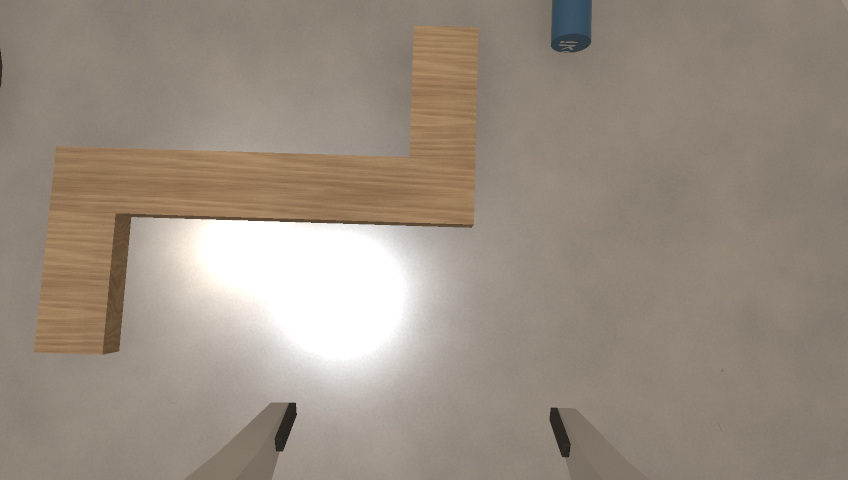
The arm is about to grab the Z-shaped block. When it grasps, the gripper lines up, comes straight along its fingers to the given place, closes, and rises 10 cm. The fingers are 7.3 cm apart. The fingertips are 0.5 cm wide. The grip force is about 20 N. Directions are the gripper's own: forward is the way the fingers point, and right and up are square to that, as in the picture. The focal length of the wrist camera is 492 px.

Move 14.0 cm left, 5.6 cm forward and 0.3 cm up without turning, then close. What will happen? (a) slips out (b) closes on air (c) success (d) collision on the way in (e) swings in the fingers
c

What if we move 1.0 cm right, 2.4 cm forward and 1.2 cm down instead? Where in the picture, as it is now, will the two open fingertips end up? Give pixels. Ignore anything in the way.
(346, 392) and (559, 396)

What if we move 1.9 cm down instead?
(301, 460) and (543, 465)

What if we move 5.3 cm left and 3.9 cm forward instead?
(177, 335) and (377, 339)
